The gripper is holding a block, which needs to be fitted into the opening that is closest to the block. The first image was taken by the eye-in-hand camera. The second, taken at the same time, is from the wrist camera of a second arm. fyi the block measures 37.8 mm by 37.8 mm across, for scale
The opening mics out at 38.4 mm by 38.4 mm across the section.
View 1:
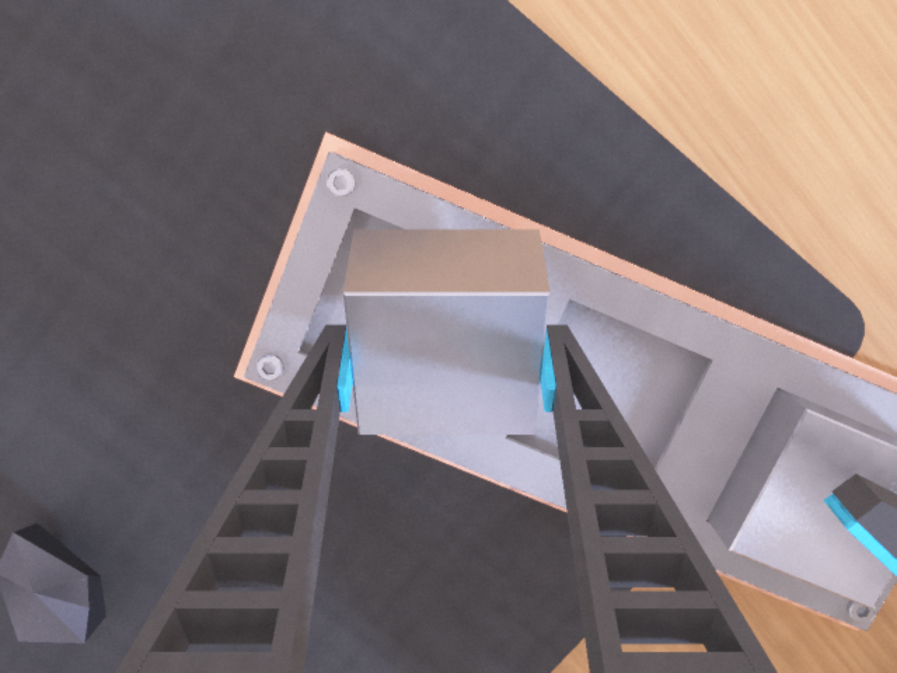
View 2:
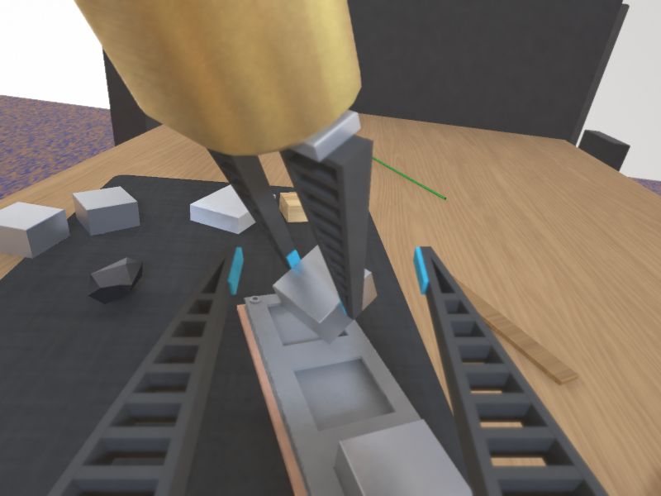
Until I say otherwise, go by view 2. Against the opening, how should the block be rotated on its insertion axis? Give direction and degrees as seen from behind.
Clockwise 22°

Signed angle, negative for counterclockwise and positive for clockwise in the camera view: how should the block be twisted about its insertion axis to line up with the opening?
22°

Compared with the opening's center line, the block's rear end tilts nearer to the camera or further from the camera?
Nearer

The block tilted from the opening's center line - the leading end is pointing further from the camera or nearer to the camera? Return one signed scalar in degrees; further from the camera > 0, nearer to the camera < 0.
22

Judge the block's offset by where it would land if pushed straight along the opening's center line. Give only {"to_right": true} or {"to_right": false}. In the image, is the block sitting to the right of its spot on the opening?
{"to_right": true}

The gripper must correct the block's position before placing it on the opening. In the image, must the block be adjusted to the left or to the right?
To the left

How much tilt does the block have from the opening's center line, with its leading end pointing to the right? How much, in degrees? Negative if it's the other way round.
18

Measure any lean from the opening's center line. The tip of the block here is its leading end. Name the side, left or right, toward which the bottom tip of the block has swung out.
right

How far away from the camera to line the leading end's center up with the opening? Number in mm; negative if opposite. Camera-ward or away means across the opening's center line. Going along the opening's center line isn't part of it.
4.2
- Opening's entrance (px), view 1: [398, 312]
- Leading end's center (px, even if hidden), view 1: [446, 301]
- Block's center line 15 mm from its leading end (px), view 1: [446, 345]
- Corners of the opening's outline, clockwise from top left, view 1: [354, 207], [503, 270], [441, 412], [297, 353]
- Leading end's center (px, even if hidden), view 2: [330, 302]
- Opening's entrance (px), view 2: [306, 319]
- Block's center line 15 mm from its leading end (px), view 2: [323, 286]
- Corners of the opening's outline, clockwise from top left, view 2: [266, 304], [325, 297], [348, 335], [283, 346]
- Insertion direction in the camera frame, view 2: [-0.11, 0.87, 0.47]
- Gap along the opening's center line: 17.0 mm
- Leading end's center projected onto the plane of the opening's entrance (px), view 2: [326, 326]
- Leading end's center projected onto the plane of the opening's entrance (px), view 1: [448, 290]

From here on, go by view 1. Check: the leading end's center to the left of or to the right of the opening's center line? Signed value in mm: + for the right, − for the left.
12.0

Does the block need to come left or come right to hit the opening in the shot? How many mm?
Left, 12.0 mm
